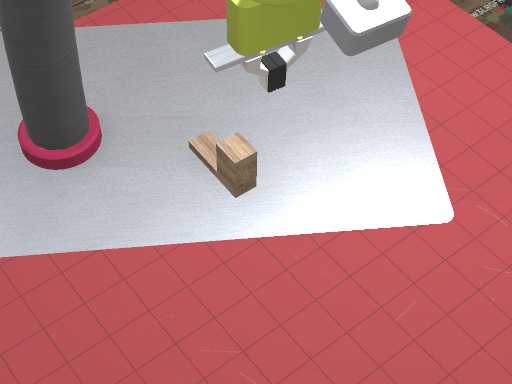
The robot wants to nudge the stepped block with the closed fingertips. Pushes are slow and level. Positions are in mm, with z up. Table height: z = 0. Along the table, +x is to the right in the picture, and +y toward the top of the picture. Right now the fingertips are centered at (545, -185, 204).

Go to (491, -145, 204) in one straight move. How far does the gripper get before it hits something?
All the way
